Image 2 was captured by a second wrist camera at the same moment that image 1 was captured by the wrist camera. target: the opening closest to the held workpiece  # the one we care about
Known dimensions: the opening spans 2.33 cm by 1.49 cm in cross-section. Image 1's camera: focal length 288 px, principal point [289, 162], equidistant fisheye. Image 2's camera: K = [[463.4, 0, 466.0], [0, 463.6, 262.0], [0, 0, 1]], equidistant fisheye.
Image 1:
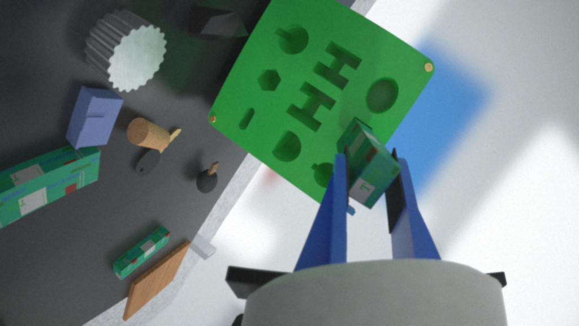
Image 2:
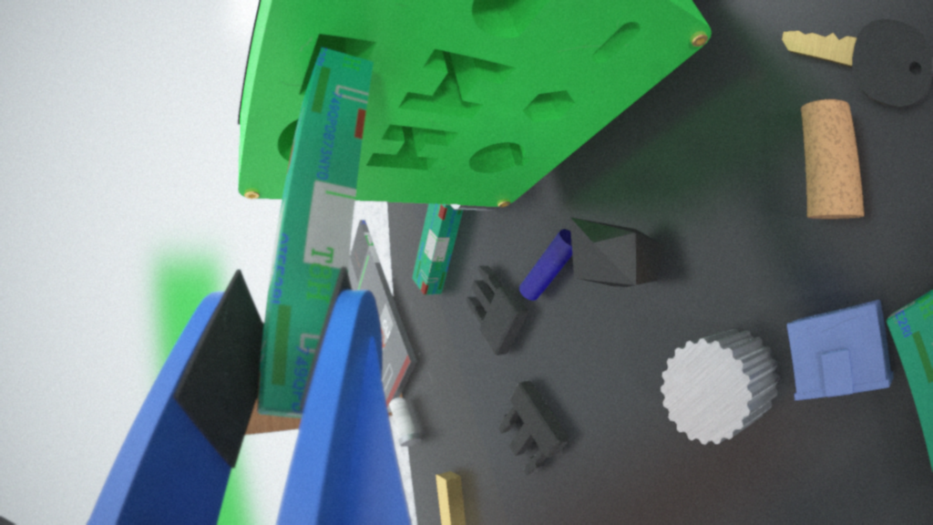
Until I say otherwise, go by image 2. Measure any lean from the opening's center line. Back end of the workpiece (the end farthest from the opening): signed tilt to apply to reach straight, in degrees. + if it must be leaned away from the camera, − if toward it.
2°
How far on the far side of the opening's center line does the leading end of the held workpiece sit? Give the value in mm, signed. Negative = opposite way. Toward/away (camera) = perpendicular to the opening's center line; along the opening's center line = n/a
0.1
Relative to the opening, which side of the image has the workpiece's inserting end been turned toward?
Right
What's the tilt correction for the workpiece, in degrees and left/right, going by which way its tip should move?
11° left
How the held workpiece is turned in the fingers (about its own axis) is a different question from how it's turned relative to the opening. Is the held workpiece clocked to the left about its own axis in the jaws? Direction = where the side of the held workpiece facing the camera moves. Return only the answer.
no
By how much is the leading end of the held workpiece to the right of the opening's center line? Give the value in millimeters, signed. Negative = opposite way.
0.0
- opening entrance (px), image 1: [354, 136]
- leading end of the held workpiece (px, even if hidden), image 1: [353, 137]
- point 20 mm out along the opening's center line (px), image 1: [351, 140]
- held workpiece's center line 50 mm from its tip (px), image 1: [363, 159]
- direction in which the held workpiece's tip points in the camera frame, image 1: [0.11, -0.30, 0.95]
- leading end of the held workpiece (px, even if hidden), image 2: [336, 81]
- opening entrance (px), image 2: [335, 69]
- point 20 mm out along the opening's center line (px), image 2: [339, 129]
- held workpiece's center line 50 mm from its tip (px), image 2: [306, 263]
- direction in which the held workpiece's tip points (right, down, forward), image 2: [-0.01, -0.93, 0.37]
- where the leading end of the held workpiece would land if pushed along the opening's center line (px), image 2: [335, 69]
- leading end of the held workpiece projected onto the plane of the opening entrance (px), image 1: [354, 136]
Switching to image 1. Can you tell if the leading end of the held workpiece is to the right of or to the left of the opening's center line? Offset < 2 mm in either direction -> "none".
none
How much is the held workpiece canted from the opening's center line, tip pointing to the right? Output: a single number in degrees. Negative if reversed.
-10
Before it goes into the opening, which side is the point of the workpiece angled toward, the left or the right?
It's angled toward the left.
